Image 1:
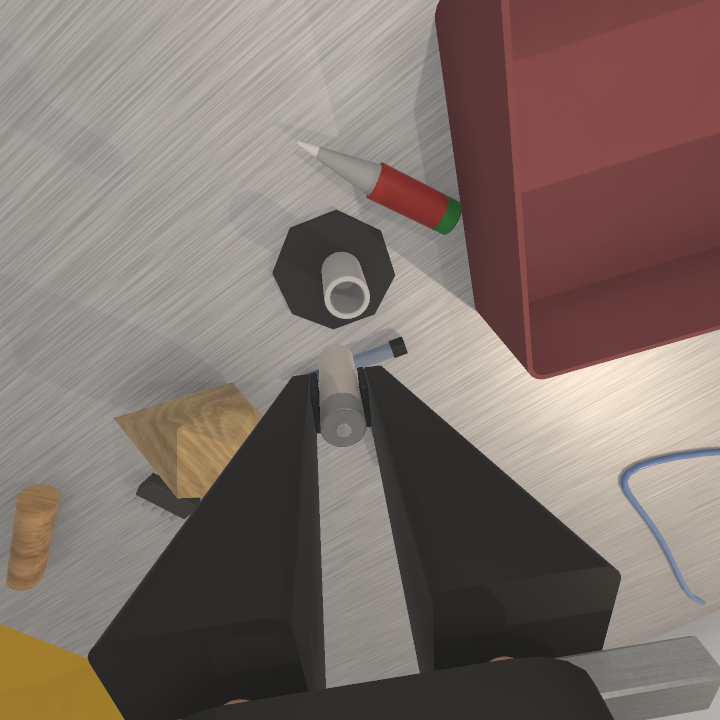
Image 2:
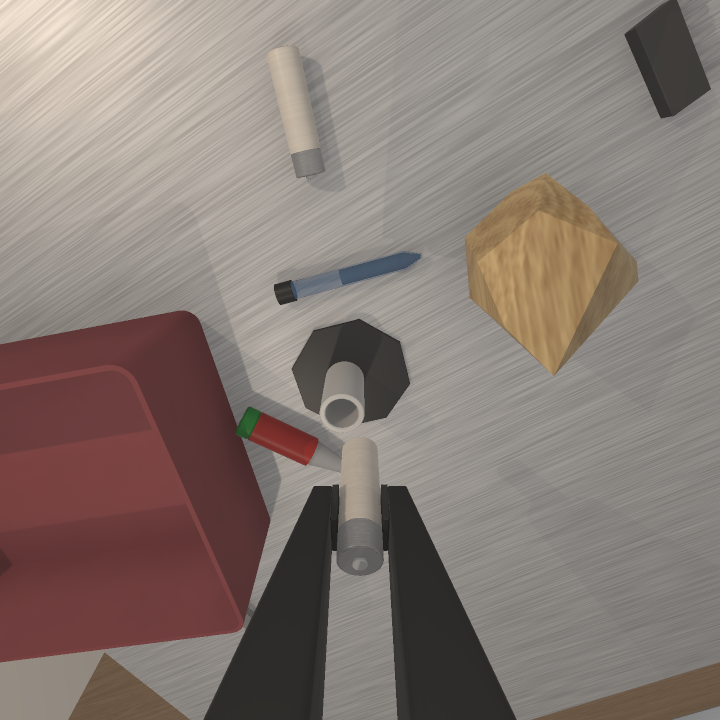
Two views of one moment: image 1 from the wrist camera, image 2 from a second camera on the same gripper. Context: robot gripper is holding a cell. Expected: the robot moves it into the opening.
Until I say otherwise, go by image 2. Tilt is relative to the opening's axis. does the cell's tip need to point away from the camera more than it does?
yes
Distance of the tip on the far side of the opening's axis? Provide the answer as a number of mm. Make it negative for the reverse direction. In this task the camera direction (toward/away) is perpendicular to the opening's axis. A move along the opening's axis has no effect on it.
-9.0
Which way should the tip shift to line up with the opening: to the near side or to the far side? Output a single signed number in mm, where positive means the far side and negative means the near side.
9.0
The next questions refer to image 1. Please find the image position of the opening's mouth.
[347, 298]
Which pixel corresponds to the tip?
[335, 359]
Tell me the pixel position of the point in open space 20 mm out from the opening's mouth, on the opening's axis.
[351, 315]
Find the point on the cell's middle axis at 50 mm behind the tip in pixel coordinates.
[343, 428]
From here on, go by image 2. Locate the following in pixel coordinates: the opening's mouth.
[342, 414]
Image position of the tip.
[360, 450]
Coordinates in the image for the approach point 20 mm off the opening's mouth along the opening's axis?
[340, 436]
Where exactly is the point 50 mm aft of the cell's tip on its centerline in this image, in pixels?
[360, 561]
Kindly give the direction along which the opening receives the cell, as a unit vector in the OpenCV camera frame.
[0.00, -0.40, 0.92]
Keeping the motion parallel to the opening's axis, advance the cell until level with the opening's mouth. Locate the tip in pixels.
[360, 399]
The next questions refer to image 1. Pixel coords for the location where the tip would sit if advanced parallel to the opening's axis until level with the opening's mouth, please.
[330, 316]
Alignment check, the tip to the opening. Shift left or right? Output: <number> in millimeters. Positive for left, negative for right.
-9.5
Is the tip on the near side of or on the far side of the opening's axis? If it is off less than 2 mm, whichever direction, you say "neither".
far side
